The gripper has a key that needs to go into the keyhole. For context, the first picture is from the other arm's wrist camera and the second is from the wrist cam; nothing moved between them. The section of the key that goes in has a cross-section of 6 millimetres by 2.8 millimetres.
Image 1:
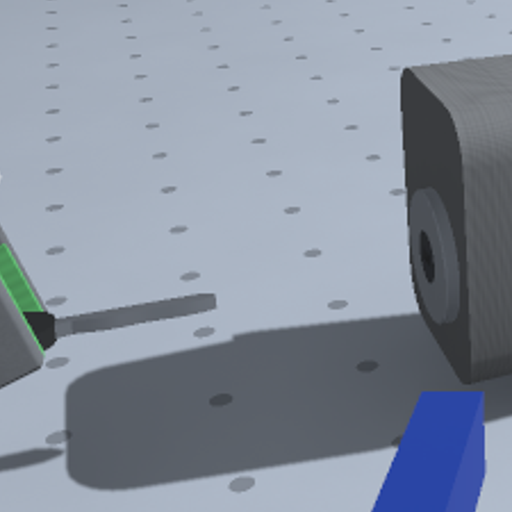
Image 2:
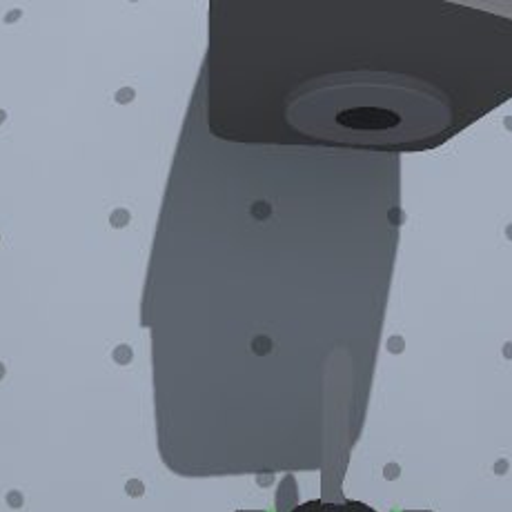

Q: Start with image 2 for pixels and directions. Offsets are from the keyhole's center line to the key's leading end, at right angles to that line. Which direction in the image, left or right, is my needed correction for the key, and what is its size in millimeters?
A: Right, 4.7 mm
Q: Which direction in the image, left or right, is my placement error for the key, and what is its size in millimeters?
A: Left, 4.7 mm
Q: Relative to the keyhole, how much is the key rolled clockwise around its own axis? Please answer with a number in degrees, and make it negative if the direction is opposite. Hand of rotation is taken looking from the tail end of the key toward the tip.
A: -12.2
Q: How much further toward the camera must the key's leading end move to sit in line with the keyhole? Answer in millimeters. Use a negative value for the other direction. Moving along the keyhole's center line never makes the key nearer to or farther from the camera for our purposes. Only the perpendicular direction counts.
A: 1.7
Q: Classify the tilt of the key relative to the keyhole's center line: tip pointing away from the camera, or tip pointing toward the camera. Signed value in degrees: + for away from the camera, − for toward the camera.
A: 0.8
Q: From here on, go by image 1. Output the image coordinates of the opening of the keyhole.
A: [426, 256]
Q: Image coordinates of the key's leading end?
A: [215, 300]
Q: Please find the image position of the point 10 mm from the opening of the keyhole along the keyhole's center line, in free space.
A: [382, 265]
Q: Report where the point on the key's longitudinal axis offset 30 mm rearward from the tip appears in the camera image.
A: [58, 328]
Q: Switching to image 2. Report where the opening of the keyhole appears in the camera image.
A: [368, 119]
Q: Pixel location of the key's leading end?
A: [340, 345]
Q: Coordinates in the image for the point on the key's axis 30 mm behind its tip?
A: [335, 498]
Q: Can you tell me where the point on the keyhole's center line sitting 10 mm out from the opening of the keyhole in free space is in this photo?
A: [368, 166]
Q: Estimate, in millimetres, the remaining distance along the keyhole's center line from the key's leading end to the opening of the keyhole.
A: 44.7 mm
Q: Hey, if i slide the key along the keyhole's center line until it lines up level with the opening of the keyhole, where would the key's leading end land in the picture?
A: [342, 121]
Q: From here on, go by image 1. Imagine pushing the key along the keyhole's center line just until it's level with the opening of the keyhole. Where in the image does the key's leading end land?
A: [422, 260]
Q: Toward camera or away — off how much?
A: 5.0 mm away from the camera.
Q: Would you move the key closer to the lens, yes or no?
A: Yes
